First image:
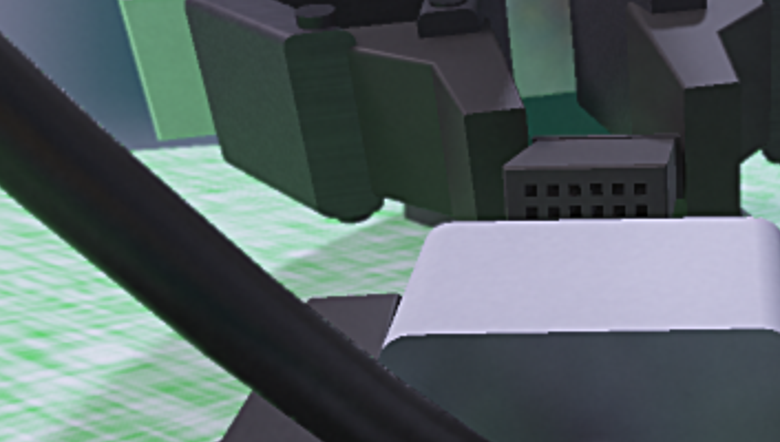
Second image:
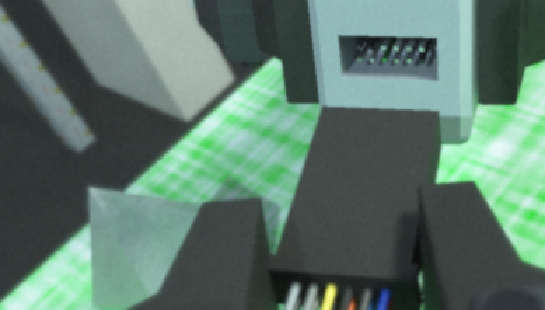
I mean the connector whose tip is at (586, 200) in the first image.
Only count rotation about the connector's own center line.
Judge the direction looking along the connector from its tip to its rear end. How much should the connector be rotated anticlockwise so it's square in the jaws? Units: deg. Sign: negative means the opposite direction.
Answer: 5
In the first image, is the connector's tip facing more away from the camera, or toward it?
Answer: Toward
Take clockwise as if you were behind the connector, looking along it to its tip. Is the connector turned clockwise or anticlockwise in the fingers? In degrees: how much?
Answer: Anticlockwise, 5°
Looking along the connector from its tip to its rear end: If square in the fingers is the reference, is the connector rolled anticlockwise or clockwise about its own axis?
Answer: Clockwise
